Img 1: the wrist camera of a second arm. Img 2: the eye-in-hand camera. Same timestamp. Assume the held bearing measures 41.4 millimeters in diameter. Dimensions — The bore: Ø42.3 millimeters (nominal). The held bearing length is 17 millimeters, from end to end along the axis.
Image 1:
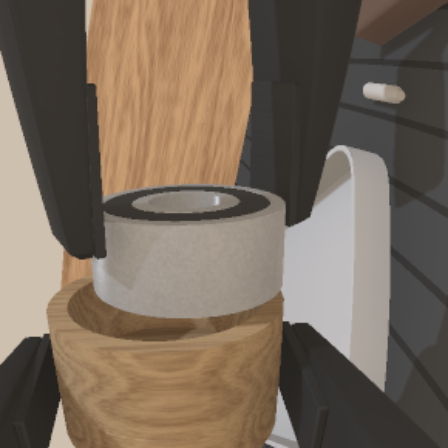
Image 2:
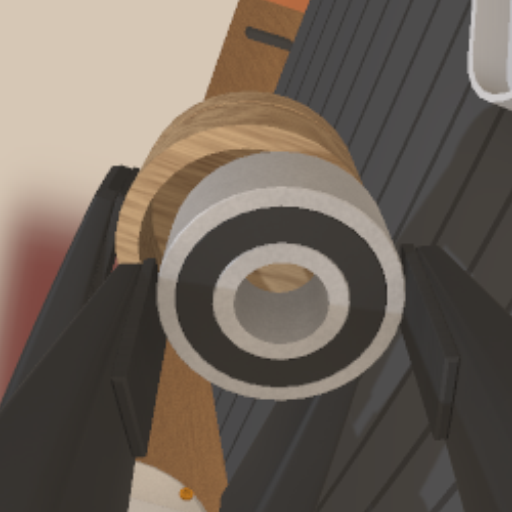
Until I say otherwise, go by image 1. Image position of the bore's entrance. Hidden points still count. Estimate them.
(164, 296)

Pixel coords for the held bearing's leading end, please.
(188, 277)

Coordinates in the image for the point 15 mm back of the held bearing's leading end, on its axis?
(186, 211)

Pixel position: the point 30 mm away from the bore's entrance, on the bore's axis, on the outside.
(156, 156)

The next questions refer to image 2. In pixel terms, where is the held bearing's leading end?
(279, 256)

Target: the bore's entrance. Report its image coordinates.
(247, 254)

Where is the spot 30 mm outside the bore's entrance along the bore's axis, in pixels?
(243, 341)

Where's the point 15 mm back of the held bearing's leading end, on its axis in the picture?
(281, 297)

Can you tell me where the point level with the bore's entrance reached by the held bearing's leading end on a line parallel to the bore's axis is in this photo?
(278, 249)

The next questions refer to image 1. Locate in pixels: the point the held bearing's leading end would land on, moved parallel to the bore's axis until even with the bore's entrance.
(188, 290)

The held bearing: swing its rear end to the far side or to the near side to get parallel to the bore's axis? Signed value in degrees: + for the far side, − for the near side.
1.0

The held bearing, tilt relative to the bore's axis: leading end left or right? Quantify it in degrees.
left, 0.4°

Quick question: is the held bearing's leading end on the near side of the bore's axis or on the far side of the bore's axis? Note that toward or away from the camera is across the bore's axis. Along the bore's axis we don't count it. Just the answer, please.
far side

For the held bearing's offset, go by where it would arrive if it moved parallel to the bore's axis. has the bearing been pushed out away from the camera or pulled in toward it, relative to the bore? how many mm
pushed out away from the camera, 3.1 mm

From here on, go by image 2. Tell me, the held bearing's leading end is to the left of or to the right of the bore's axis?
right

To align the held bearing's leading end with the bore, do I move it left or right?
left
